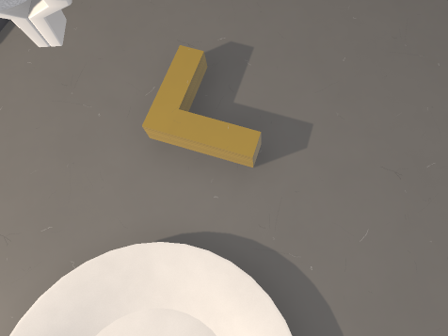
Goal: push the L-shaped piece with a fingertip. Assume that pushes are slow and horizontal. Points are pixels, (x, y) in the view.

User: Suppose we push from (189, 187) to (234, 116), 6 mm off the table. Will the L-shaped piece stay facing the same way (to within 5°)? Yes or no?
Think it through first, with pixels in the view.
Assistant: In the view, it goes mostly up.
The center of mass is at (194, 114). Projected to the push's height, it's at (196, 118).
The push's line passes right of the center of mass.
Pushing up, right of the center of mass, turns it counterclockwise.
Answer: No
